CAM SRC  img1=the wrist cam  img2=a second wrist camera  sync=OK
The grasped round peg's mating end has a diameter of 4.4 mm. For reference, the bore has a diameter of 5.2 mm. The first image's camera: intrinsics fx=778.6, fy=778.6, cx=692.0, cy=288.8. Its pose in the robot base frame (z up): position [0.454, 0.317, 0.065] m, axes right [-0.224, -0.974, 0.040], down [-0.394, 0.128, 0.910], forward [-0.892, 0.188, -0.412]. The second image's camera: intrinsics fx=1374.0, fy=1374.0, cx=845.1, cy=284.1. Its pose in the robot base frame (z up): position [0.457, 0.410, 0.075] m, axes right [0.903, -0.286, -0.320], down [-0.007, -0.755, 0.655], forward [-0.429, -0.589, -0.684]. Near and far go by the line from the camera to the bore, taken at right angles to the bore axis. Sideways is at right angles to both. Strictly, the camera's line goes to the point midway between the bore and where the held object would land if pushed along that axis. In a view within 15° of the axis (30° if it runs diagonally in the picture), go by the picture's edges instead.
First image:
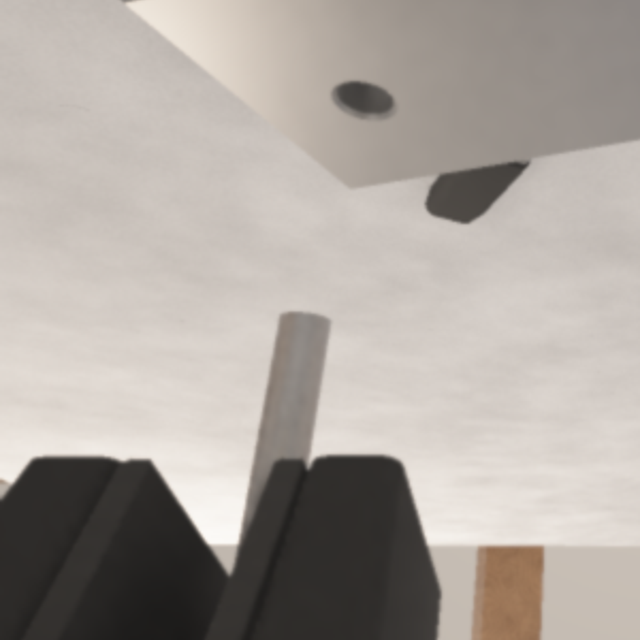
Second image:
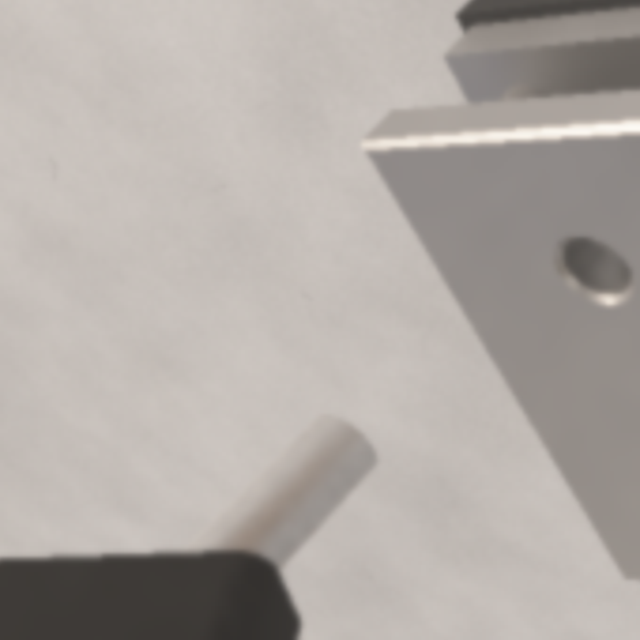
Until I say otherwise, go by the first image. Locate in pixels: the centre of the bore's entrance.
(365, 101)
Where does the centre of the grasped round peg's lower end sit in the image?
(305, 318)
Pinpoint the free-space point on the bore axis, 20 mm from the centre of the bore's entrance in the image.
(334, 286)
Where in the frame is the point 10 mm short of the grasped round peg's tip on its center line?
(287, 427)
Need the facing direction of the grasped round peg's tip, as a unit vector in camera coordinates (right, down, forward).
[0.00, -0.94, 0.33]
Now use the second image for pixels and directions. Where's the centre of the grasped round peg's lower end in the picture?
(345, 442)
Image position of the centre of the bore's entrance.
(593, 270)
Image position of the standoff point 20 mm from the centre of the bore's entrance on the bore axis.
(442, 491)
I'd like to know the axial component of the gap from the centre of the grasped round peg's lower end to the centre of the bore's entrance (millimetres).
21.1
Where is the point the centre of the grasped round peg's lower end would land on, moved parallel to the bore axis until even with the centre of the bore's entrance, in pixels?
(523, 213)
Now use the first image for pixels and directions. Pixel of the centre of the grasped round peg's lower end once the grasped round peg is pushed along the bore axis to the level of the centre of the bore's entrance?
(339, 129)
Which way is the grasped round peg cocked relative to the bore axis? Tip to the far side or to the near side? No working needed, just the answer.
near side
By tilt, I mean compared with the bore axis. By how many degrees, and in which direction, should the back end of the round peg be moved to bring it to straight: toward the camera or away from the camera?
6°, toward the camera
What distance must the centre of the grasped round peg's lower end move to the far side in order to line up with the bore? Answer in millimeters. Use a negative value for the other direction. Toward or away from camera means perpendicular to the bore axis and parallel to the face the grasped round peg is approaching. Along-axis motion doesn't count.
-5.8
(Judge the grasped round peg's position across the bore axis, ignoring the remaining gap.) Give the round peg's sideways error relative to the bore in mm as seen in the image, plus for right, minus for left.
-1.9 mm
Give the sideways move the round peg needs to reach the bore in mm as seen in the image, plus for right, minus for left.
+1.9 mm
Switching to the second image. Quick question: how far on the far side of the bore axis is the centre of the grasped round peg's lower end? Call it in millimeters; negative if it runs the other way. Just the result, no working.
-0.7
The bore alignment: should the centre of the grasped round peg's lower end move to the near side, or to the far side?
far side
